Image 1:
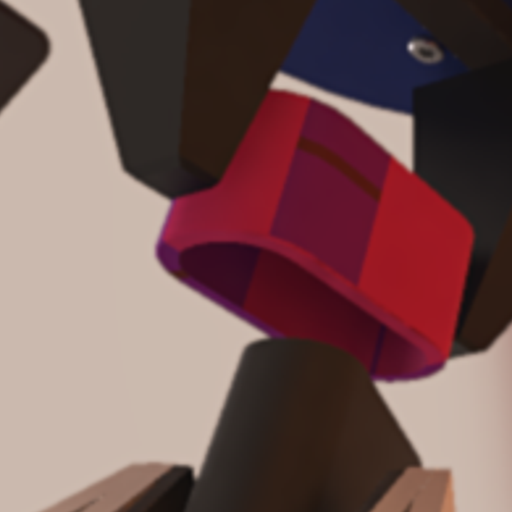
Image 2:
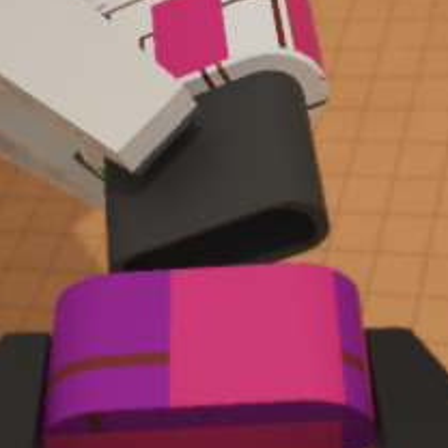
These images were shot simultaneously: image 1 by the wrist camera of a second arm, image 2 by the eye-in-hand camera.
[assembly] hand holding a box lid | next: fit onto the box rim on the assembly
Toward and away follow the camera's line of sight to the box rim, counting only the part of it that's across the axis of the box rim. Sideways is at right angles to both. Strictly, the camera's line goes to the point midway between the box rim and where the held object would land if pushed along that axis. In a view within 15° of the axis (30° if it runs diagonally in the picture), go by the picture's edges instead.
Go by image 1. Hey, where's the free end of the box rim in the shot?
x=339, y=414

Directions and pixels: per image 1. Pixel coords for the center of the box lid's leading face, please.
x=311, y=315

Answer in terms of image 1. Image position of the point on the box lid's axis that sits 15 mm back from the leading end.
x=342, y=203

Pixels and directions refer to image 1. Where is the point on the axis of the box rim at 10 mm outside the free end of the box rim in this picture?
x=362, y=333

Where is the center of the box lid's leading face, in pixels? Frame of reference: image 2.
x=207, y=307

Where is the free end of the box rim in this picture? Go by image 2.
x=217, y=254

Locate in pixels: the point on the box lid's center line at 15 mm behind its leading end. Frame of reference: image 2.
x=208, y=417

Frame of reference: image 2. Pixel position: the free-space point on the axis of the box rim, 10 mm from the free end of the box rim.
x=224, y=316

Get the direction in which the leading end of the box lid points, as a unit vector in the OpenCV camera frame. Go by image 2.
[-0.02, -0.80, 0.59]

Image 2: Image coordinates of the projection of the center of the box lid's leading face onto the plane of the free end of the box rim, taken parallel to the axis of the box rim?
x=199, y=227

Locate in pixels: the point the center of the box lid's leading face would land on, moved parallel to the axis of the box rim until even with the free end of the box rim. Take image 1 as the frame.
x=279, y=414

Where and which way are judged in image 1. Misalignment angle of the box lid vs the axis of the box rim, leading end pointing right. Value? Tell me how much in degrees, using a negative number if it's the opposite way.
2

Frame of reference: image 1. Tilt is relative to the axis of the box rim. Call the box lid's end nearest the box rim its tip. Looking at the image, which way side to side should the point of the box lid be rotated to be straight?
Left

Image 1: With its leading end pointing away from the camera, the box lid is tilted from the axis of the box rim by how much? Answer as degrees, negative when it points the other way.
4

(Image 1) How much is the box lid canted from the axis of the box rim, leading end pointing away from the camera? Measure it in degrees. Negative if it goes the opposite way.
4

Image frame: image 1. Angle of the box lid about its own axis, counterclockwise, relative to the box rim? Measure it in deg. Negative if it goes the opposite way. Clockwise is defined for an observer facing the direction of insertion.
-20

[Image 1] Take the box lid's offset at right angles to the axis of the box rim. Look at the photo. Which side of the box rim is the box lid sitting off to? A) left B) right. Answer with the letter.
A

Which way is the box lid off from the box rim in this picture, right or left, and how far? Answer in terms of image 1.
Left, 5.7 mm

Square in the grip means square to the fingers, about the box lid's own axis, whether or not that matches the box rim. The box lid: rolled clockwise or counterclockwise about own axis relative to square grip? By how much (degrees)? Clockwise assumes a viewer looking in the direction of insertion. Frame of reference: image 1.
Counterclockwise, 5°

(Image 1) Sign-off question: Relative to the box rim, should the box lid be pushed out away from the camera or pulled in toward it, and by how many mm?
In toward the camera, 3.1 mm

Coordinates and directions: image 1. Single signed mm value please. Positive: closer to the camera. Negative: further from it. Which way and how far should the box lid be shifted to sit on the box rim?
3.1

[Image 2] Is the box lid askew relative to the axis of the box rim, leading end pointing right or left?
Right

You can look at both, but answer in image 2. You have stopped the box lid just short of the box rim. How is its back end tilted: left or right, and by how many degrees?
Left, 4°

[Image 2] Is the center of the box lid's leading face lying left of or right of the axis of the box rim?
Left

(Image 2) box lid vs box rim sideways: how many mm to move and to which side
2.0 mm, right

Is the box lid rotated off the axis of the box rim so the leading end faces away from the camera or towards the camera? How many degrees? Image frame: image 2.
Towards, 1°

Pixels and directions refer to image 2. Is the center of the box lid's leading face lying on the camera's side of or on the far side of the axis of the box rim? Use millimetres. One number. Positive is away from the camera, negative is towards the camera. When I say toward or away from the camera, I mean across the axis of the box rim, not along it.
-6.2

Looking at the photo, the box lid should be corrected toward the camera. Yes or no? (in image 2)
No
